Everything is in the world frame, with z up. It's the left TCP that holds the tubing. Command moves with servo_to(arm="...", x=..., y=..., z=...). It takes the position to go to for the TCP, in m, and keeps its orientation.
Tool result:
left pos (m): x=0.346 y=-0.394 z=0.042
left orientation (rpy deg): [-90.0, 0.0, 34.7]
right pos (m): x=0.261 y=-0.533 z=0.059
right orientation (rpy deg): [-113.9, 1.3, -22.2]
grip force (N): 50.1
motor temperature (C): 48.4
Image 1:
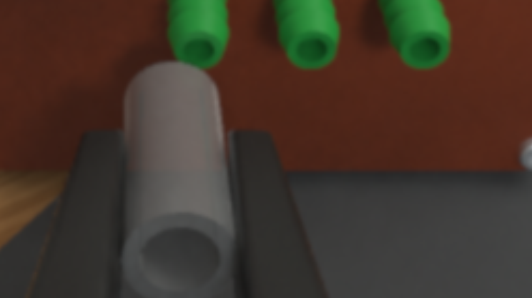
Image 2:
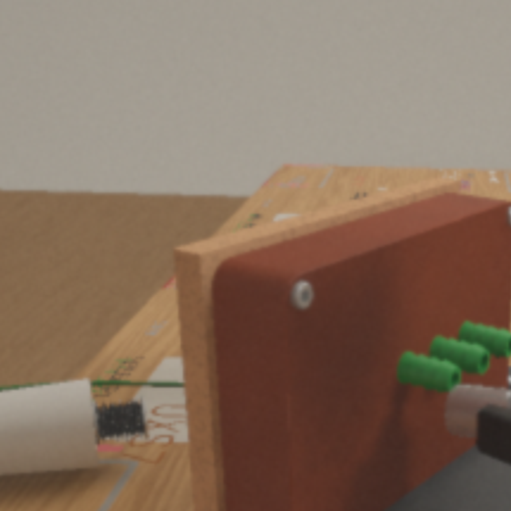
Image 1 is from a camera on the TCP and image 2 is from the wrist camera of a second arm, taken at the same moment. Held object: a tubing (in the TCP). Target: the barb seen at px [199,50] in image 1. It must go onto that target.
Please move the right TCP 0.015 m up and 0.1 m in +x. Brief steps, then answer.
Now at x=0.261 y=-0.533 z=0.059
Move by x=0.100 y=0.000 z=0.015
x: 0.261 + 0.100 = 0.361
y: -0.533 + 0.000 = -0.533
z: 0.059 + 0.015 = 0.074
Answer: servo_to(arm="right", x=0.361, y=-0.533, z=0.074)
